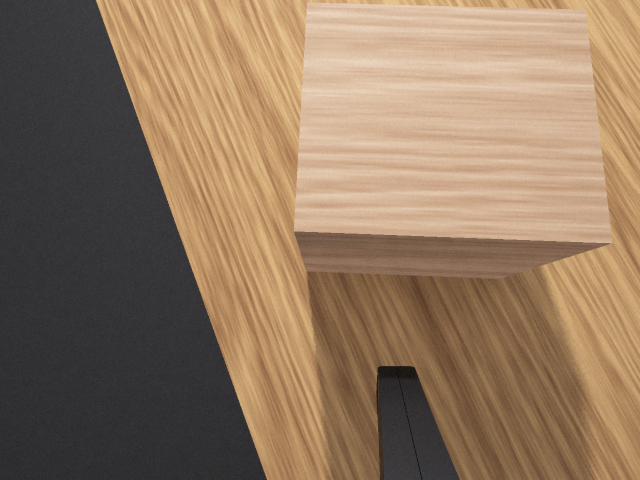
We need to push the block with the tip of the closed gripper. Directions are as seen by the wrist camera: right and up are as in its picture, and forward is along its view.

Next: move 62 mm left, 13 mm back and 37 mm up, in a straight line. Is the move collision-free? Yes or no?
Yes

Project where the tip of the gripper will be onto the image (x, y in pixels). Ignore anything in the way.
[158, 246]

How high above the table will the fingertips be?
58 mm
